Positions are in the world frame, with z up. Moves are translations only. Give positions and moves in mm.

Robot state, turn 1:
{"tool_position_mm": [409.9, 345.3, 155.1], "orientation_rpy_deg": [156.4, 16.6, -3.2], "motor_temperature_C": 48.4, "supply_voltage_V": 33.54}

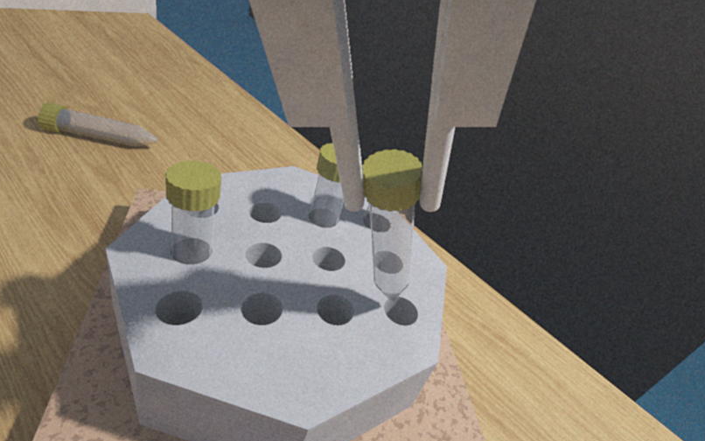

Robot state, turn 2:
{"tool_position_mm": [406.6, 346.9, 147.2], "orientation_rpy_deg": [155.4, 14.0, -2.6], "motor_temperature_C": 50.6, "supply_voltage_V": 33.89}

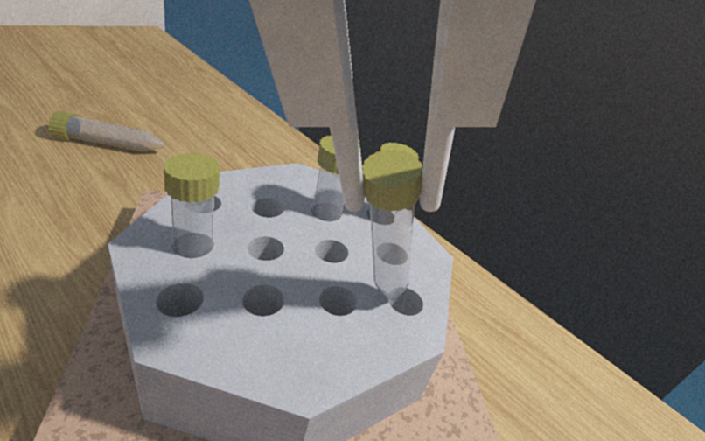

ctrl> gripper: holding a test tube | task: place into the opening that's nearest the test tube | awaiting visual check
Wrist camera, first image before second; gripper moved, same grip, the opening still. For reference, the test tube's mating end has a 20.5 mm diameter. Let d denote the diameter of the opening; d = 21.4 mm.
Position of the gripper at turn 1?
[409.9, 345.3, 155.1]
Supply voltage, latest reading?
33.89 V
